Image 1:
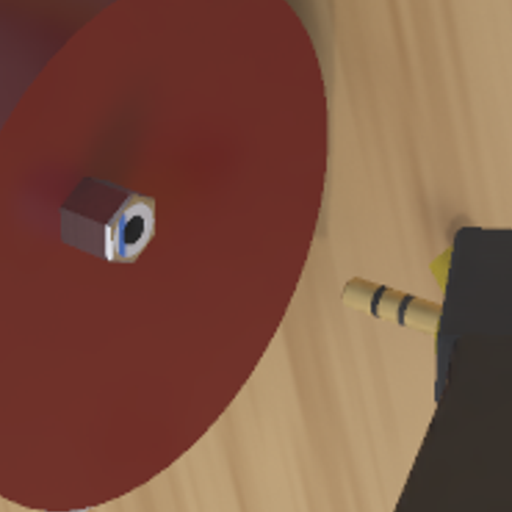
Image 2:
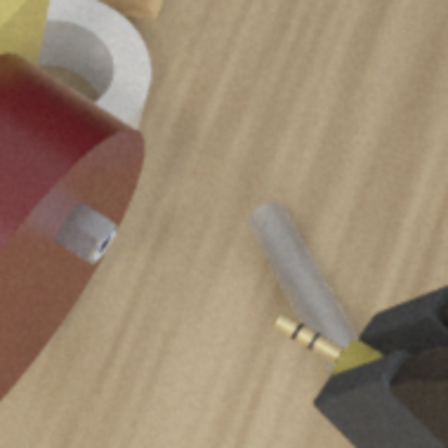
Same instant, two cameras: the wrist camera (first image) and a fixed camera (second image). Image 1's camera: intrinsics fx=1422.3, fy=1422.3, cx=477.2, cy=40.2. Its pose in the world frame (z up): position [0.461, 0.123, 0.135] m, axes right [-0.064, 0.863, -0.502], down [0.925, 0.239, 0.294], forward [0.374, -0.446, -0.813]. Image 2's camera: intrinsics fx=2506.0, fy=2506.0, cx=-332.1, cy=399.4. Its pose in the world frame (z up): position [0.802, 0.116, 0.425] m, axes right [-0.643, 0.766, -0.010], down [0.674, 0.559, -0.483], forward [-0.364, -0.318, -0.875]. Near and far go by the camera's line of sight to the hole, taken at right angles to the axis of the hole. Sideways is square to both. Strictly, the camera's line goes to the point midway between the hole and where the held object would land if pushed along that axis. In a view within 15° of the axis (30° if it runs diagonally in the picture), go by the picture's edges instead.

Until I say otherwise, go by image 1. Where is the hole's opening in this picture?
[133, 230]
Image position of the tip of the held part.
[348, 290]
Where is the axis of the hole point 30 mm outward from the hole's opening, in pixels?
[326, 306]
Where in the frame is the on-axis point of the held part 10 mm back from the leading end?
[423, 315]
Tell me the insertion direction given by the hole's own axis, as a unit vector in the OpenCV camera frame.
[-0.86, -0.24, 0.45]
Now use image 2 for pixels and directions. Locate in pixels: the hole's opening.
[104, 245]
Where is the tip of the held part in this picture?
[275, 318]
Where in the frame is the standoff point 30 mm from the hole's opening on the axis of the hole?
[235, 331]
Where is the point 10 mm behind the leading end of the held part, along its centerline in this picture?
[322, 346]
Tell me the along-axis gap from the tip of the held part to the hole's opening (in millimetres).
34.9
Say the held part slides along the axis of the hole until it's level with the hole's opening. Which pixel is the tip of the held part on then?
[122, 219]
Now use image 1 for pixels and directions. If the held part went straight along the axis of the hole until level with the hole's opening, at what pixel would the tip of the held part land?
[116, 201]
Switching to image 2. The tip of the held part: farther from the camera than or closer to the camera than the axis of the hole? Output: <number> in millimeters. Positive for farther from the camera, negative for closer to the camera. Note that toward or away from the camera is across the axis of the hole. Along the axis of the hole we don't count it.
0.5
